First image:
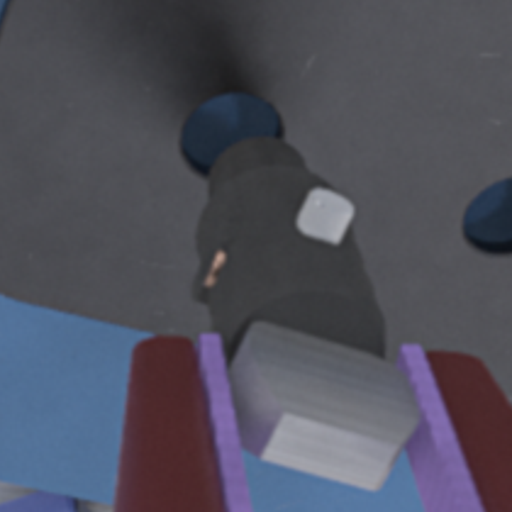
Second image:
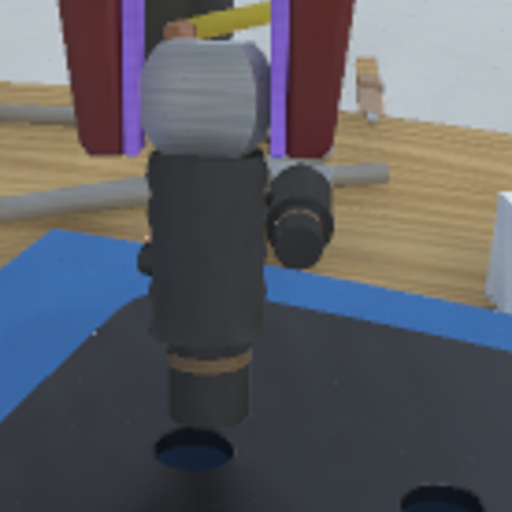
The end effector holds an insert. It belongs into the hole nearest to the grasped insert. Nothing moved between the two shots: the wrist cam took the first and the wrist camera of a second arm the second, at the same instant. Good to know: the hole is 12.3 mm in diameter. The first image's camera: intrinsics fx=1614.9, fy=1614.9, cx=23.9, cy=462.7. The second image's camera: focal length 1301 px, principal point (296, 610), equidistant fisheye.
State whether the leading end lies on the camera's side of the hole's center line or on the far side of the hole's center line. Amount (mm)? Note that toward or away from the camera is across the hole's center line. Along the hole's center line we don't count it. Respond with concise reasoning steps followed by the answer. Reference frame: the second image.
The second image: leading end at (208, 414), hole at (193, 448)
The first image: leading end at (257, 181), hole at (231, 139)
Let g be the gap along the axis, d the offset away from the second image's camera, and s the offset to the right in the second image
s ≈ 2.2 mm
In the second image it looks 5.1 mm out along the axis: 0.85 g + 0.53 d = 5.1
In the first image it looks 5.6 mm out along the axis: 0.56 g - 0.8 d + 0.21 s = 5.6
Solving: g = 7.0 mm, d = -1.5 mm
=> 1.5 mm to the camera's side
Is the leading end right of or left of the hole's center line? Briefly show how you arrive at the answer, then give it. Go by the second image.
Leading end at (208, 414), hole at (193, 448)
Gap along the axis ≈ 6.9 mm
Pushed straight in, it lands at (207, 453)
Its miss has a component of 14.5 px right
Scale that way ≈ 6.58 px/mm
Offset = 14.5 / 6.58 = 2.2 mm
=> Right
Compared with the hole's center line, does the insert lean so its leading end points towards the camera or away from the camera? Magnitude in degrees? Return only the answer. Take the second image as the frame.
9° towards
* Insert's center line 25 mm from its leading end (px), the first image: (285, 286)
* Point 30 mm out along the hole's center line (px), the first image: (270, 293)
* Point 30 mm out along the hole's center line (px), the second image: (198, 269)
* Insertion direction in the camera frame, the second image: [-0.06, 0.78, 0.63]
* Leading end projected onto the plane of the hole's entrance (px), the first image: (249, 149)
